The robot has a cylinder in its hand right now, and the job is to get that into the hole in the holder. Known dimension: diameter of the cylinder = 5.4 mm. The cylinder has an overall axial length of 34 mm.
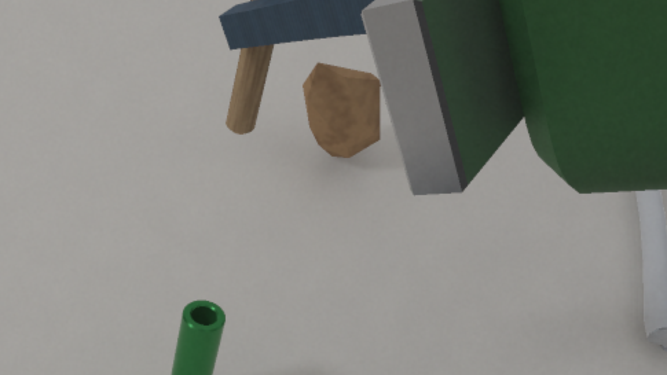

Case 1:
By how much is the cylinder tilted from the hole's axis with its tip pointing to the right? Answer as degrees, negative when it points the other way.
-1
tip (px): (239, 128)
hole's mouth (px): (204, 314)
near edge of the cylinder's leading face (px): (238, 134)
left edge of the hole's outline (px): (191, 311)
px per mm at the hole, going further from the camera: 3.2
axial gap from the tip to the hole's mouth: 51.5 mm
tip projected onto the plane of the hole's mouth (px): (200, 317)
